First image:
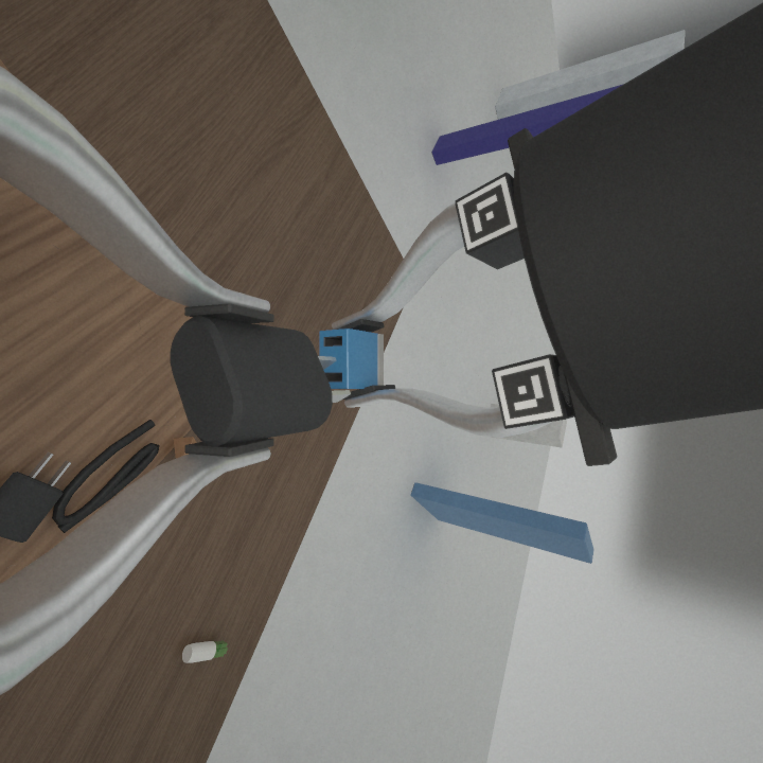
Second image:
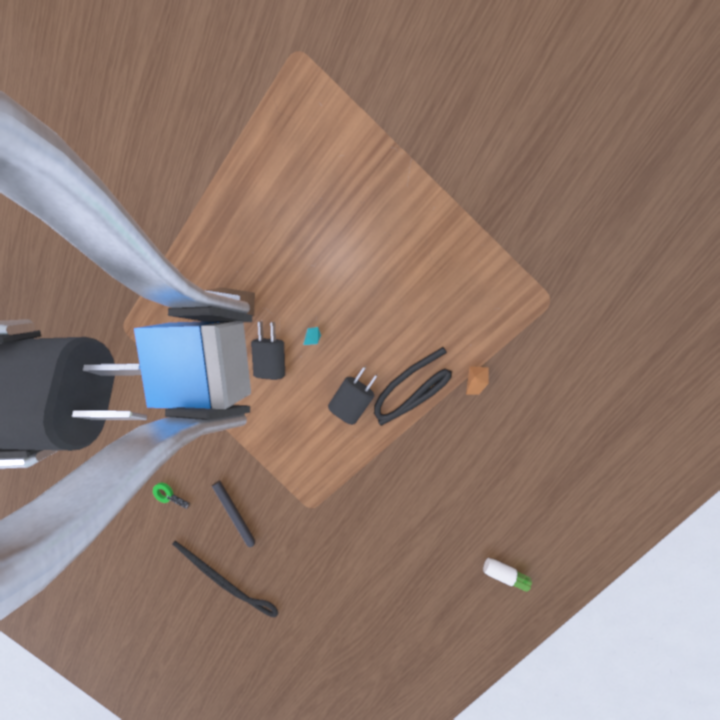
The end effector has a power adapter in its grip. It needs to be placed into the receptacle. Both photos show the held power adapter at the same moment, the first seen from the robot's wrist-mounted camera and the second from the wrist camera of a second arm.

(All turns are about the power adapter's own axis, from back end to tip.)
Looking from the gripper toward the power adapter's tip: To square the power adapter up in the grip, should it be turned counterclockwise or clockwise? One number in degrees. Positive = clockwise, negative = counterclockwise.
27
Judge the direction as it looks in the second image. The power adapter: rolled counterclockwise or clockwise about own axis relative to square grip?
clockwise
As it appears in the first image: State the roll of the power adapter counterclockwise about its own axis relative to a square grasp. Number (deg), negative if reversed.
27
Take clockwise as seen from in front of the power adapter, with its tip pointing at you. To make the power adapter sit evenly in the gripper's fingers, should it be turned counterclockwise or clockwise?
counterclockwise
